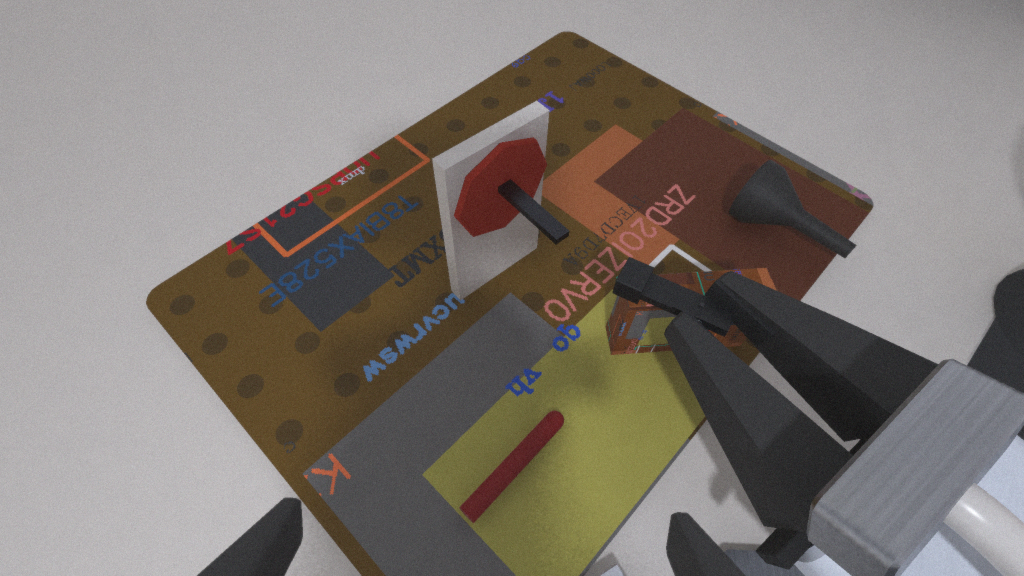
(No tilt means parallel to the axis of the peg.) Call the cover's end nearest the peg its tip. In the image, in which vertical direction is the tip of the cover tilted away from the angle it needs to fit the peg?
Down
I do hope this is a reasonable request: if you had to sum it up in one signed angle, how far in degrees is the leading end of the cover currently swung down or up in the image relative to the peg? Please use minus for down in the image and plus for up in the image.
-18°
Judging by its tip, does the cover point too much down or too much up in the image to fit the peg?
down
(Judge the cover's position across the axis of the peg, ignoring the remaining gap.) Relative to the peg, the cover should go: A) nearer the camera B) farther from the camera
A
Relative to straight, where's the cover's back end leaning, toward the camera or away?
It's leaning away from the camera.
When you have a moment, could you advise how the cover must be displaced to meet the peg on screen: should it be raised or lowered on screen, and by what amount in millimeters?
Lowered, 5 mm
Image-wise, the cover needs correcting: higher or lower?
Lower
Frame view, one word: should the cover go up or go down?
down
